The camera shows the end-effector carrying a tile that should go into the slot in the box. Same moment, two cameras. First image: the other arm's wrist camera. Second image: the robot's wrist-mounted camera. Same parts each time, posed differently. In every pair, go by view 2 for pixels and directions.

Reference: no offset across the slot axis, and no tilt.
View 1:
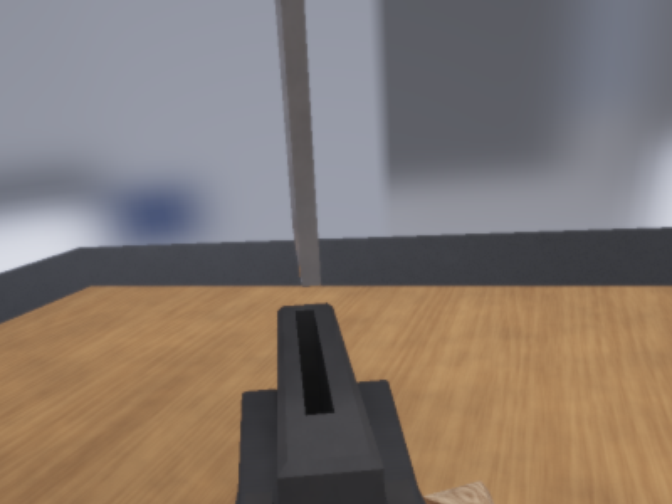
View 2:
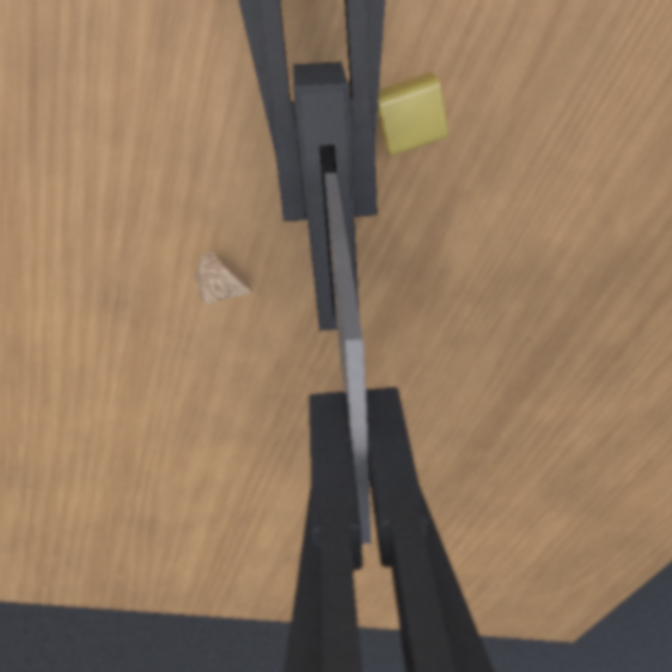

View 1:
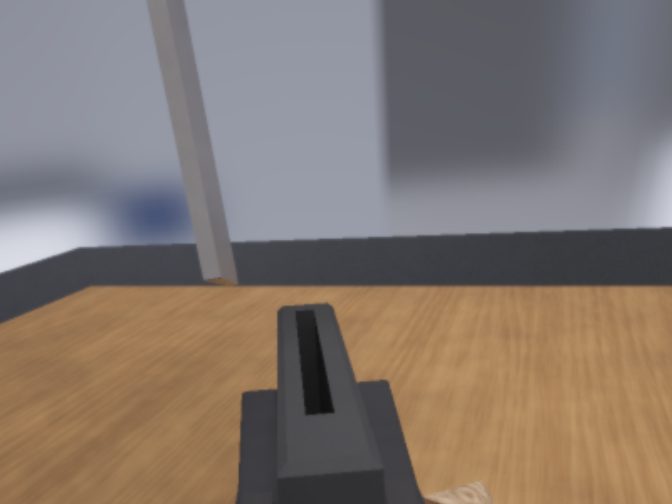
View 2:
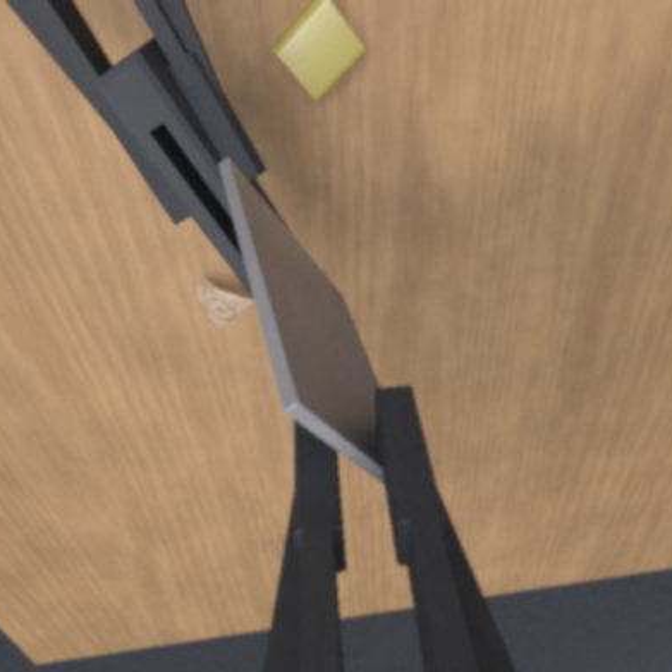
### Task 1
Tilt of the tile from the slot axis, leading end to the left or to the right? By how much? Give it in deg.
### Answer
left, 14°
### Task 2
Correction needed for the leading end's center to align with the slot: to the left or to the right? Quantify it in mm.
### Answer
left, 20.8 mm
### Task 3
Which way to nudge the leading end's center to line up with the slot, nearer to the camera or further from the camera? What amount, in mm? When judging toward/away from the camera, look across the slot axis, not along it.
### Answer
further, 5.4 mm
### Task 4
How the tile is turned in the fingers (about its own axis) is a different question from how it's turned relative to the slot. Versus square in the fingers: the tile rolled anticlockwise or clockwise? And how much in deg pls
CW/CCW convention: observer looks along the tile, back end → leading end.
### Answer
anticlockwise, 28°
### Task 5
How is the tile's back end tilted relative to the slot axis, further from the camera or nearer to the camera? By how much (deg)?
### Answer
further, 8°

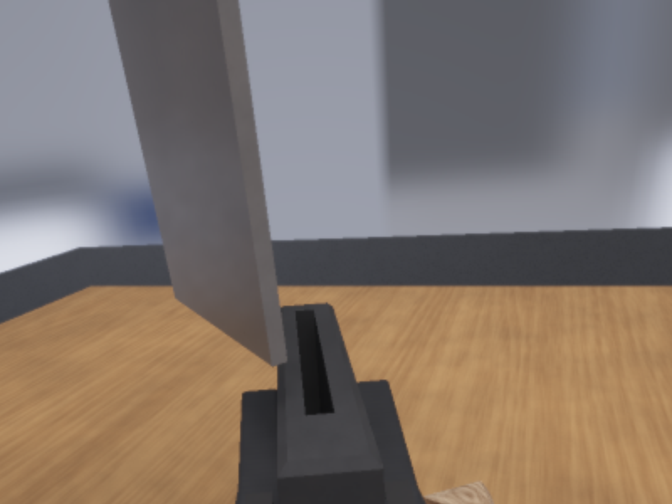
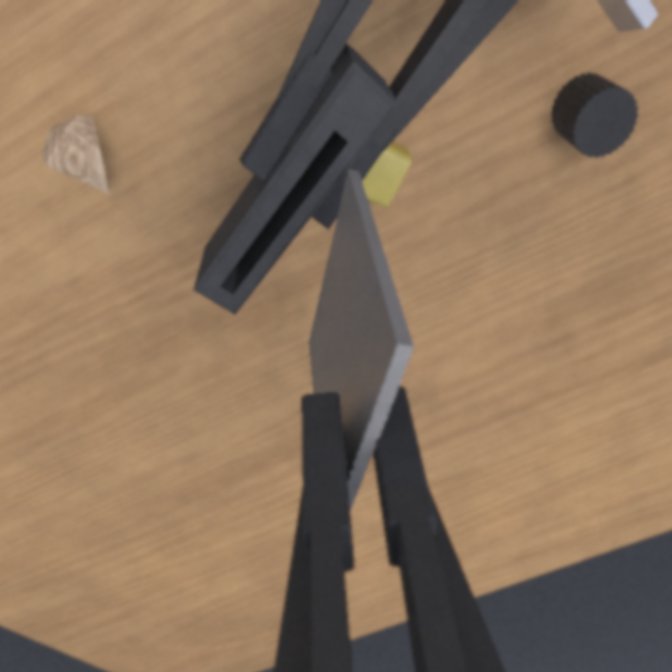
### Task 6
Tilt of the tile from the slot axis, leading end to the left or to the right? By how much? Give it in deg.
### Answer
left, 2°
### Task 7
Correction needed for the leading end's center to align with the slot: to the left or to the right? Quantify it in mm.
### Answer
left, 16.4 mm
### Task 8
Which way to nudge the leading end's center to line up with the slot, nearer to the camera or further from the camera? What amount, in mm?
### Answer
nearer, 11.9 mm
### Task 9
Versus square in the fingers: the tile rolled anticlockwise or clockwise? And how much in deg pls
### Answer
clockwise, 16°
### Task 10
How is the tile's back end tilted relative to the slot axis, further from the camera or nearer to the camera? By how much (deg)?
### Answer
further, 1°

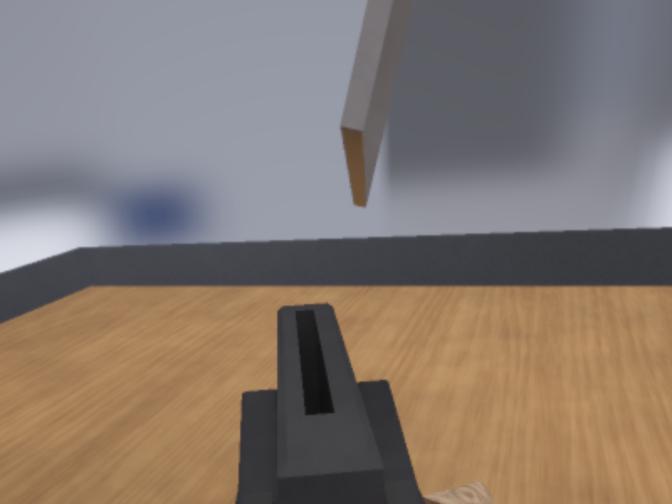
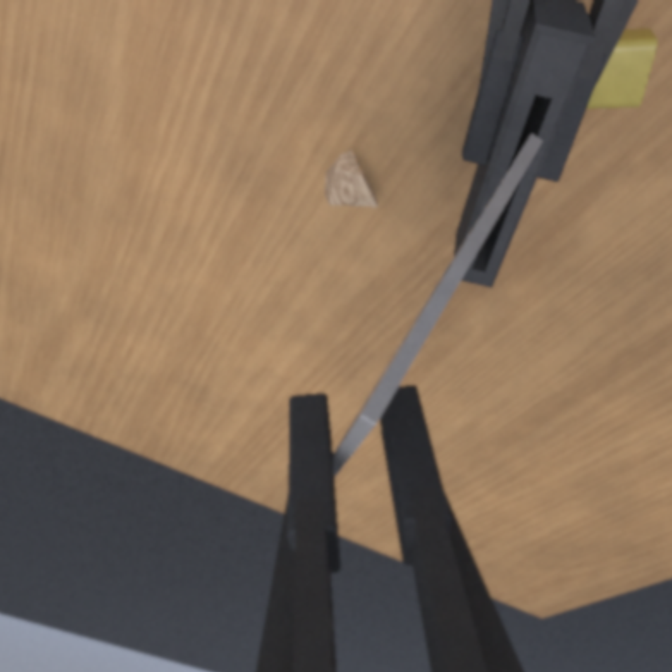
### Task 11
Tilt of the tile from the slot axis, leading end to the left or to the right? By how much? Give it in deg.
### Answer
right, 21°
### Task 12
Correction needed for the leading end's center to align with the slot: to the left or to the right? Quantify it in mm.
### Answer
right, 7.5 mm
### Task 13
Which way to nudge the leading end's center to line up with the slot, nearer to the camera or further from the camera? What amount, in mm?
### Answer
further, 12.4 mm
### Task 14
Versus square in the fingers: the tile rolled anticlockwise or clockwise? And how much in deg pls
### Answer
clockwise, 15°
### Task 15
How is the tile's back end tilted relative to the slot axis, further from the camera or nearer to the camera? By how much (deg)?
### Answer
further, 8°

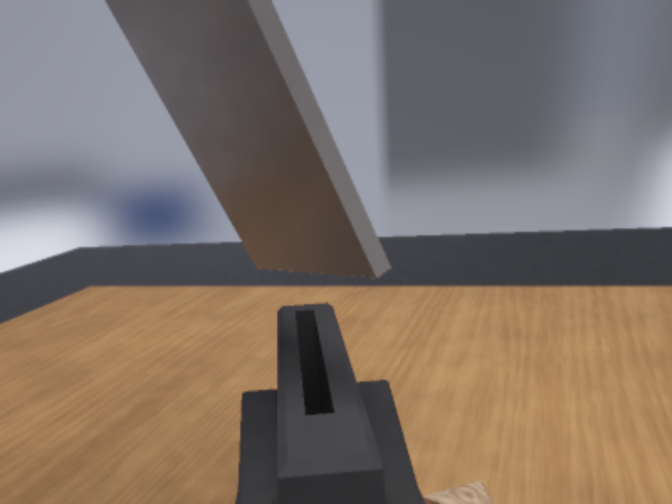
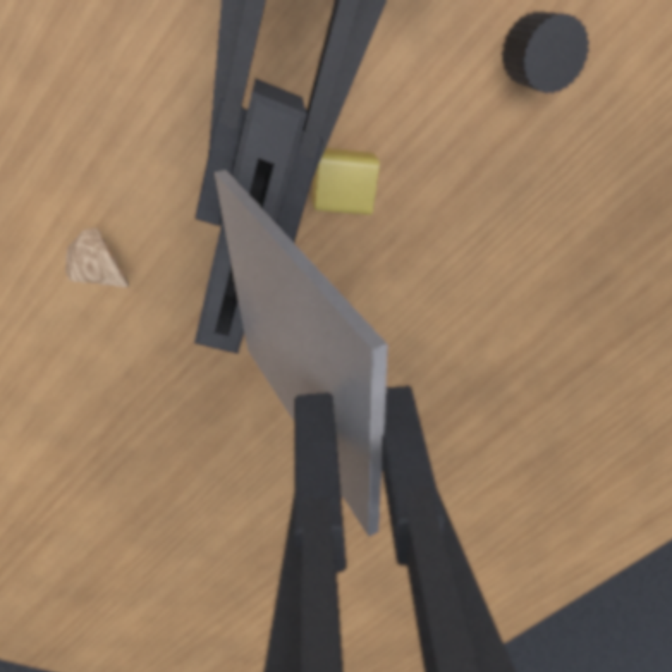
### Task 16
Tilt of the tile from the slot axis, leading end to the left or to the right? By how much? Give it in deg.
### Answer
left, 24°
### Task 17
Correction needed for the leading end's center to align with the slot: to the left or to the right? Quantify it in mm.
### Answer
right, 0.6 mm
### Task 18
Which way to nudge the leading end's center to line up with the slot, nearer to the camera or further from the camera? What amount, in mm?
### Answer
further, 2.5 mm
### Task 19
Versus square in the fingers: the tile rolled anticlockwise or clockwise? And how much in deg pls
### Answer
clockwise, 2°
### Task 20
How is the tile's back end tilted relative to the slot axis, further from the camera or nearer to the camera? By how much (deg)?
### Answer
further, 2°
